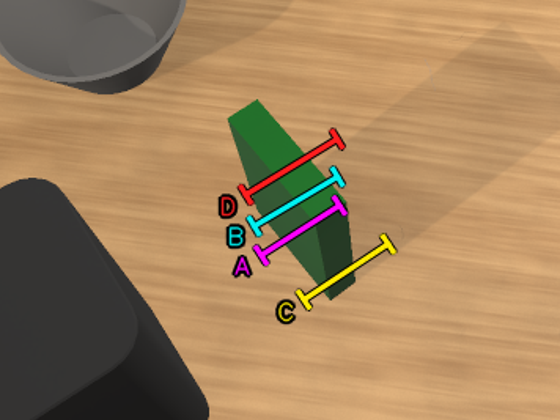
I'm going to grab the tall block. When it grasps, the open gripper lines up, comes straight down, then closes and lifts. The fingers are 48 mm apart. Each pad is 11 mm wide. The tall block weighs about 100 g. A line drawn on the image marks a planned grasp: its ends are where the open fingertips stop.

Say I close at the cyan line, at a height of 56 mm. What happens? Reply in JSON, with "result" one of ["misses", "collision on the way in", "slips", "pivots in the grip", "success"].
{"result": "success"}
